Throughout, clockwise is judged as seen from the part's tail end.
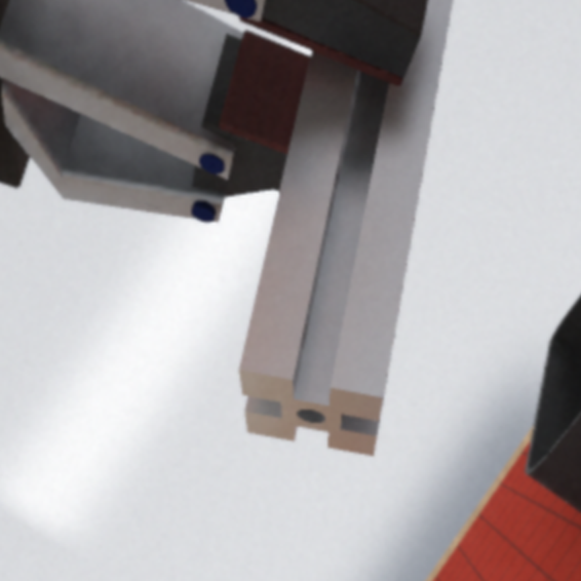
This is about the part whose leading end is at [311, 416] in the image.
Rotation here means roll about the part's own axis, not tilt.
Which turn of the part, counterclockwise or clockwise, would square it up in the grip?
Counterclockwise
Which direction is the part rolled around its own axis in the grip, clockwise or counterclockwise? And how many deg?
11.7° clockwise
